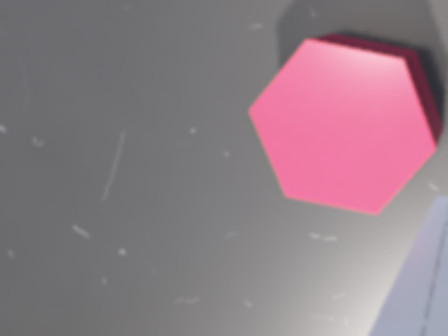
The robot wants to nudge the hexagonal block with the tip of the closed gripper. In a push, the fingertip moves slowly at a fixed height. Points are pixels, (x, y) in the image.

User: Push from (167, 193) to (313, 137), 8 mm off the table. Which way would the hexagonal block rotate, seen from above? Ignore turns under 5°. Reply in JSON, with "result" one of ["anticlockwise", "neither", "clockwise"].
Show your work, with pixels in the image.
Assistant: In the image, it goes mostly right.
The center of mass is at (353, 120).
The push's line passes through the center of mass.
Pushing right, through the center of mass, slides it with almost no turn.
Answer: {"result": "neither"}
